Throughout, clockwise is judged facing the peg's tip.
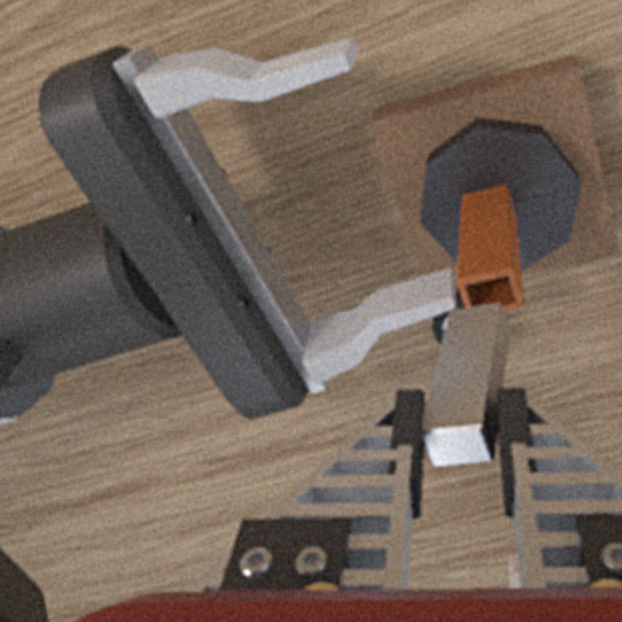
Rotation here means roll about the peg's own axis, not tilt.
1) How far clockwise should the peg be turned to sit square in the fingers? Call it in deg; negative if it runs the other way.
-16
